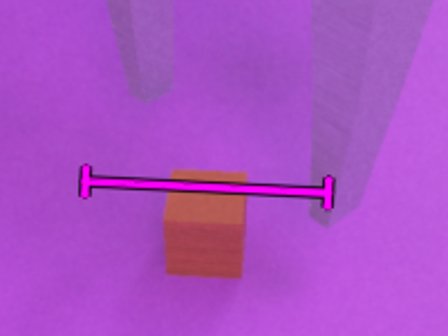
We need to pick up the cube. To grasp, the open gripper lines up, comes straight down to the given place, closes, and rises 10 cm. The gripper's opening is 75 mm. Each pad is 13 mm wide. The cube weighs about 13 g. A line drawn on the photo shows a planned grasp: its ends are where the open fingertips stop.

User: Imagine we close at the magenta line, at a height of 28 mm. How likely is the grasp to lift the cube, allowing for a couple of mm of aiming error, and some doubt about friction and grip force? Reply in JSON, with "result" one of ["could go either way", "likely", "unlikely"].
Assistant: {"result": "unlikely"}
